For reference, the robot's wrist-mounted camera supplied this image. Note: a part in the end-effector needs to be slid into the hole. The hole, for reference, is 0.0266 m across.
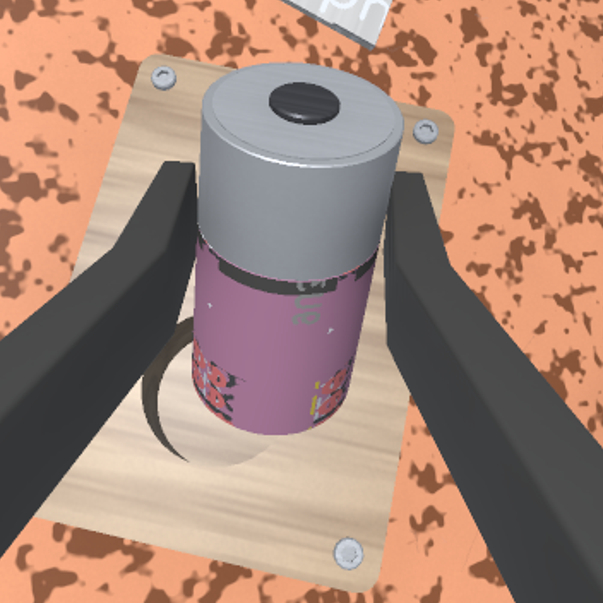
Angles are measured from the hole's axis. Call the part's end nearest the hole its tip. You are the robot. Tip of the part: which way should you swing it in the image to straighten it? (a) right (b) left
a
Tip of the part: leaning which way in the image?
Left
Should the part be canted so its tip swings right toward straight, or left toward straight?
Right
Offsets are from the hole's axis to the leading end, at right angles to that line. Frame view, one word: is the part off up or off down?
up
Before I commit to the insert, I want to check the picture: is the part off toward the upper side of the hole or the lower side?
It's off toward the upper side in the picture.
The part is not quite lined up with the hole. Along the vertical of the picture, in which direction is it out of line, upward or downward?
Upward
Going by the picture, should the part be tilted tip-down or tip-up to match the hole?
tip-up
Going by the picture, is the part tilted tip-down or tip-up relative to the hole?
tip-down
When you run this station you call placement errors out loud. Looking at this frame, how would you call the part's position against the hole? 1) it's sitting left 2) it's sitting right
2
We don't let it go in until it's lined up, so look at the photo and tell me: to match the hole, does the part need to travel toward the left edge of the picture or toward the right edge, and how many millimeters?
Toward the left edge, 9 mm
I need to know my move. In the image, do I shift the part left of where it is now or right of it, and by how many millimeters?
Left of it, 9 mm
